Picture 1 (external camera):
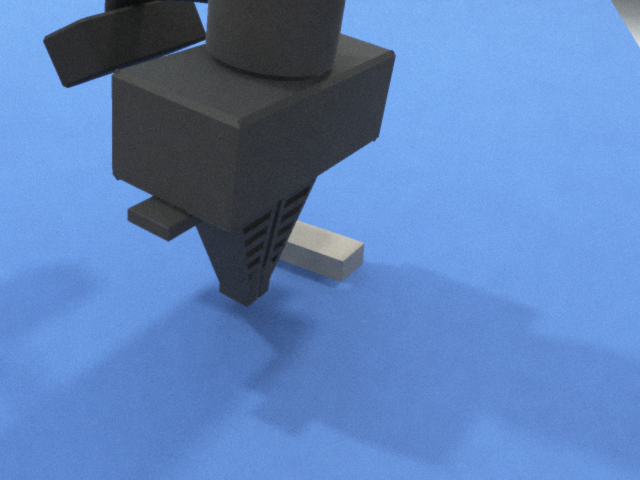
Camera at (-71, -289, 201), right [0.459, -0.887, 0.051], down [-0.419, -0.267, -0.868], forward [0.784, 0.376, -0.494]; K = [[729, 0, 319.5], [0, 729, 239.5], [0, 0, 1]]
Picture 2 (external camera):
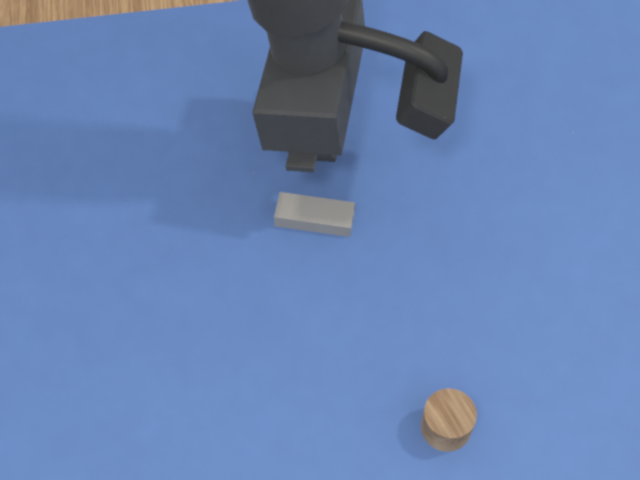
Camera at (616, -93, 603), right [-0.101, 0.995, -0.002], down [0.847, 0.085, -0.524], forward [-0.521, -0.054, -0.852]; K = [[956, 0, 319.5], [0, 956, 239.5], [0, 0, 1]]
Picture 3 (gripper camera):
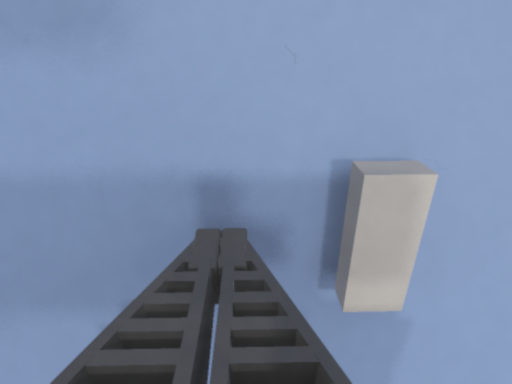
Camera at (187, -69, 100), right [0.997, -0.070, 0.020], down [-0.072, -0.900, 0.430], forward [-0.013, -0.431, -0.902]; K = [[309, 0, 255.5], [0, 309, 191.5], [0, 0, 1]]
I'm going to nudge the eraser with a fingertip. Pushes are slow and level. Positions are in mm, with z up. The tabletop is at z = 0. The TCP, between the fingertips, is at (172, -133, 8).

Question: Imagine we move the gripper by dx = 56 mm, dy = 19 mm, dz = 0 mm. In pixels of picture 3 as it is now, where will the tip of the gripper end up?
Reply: (386, 186)

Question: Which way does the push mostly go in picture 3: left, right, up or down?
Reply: right

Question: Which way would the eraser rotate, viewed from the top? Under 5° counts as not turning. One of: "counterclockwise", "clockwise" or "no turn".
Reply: clockwise
